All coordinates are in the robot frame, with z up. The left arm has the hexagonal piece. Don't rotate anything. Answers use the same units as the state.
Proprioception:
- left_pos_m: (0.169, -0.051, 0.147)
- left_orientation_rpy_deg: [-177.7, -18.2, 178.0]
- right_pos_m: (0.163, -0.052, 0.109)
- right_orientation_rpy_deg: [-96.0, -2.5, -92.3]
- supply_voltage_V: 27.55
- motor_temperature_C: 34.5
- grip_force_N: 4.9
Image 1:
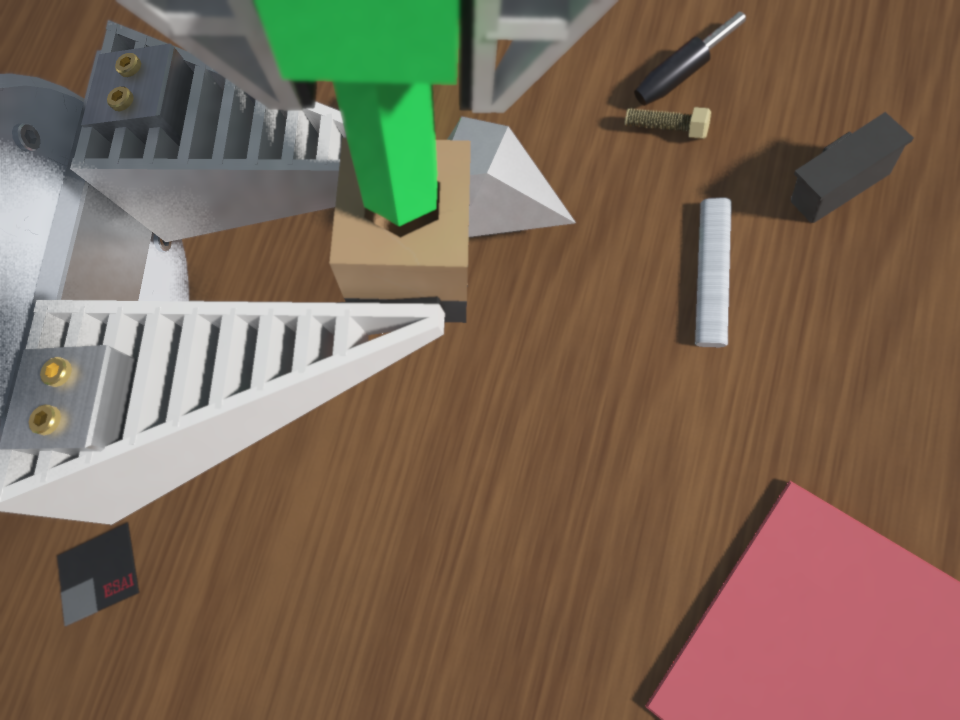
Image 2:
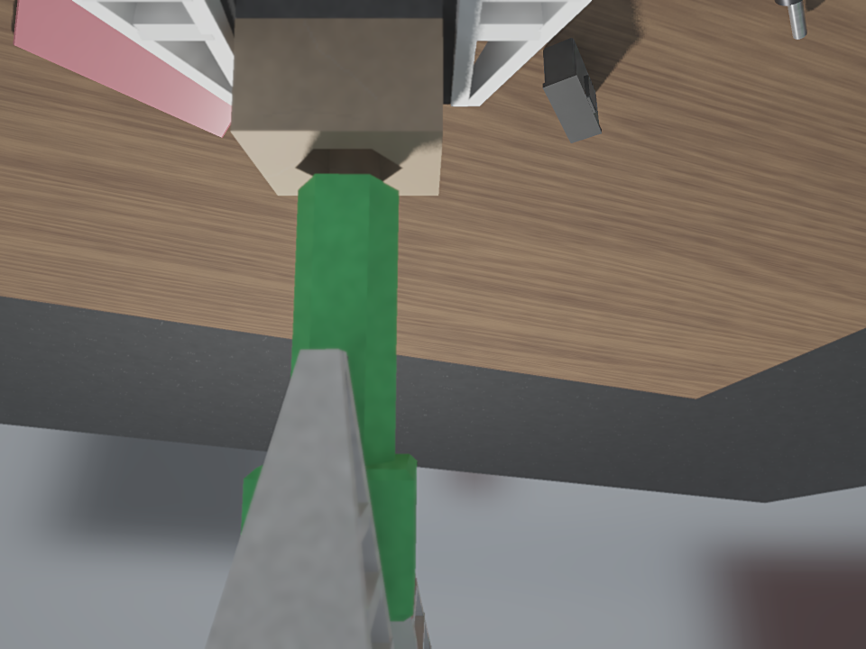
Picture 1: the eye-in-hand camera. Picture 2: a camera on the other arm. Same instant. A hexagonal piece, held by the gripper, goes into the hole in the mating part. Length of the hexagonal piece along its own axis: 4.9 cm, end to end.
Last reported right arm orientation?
[-96.0, -2.5, -92.3]
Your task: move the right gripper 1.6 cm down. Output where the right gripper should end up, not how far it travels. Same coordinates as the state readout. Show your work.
Now at (0.163, -0.052, 0.109)
Move by (0.000, 0.000, -0.016)
x: 0.163 + 0.000 = 0.163
y: -0.052 + 0.000 = -0.052
z: 0.109 - 0.016 = 0.093
Answer: (0.163, -0.052, 0.093)
